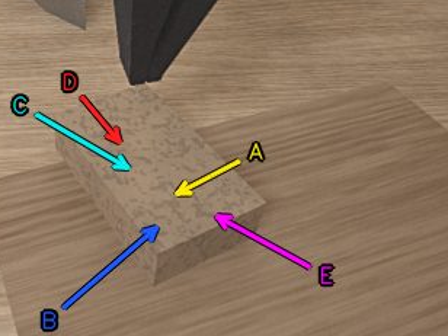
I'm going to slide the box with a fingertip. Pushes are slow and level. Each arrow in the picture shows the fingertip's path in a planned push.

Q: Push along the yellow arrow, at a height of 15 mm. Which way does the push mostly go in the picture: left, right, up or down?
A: left

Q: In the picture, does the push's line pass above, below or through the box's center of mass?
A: Below it

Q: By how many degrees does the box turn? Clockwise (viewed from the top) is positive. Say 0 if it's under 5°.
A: 29
